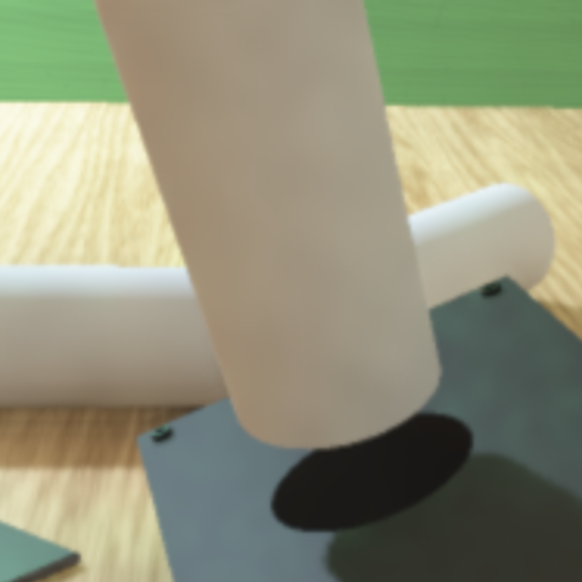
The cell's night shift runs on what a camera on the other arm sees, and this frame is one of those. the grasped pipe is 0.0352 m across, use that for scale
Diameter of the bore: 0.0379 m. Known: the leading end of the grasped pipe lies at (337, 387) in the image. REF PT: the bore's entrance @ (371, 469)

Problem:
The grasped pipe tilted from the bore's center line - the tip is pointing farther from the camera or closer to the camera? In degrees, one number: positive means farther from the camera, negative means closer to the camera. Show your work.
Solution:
If it were straight, the grasped pipe would be seen about 68° from end-on
It's seen about 60° from end-on
Its back end leans 68 - 60 = 8° closer to the camera, so its tip points farther from the camera
Answer: 8

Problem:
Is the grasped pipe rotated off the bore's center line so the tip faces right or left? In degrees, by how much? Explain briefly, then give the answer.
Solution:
Tip at (337, 387)
50 mm back along its center line: (252, 80)
If it were straight, that would be at (210, 80)
The difference has a component of 38.2 px right
At about 6.96 px/mm, that's 38.2 / 6.96 = 5.5 mm
Its back end leans asin(5.5 / 50) = 6° that way, so its tip points left
Answer: 6° left
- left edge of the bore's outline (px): (271, 510)
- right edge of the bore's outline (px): (470, 429)
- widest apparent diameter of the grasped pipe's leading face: 208 px
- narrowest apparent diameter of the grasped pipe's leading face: 108 px
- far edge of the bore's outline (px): (354, 428)
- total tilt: 10°
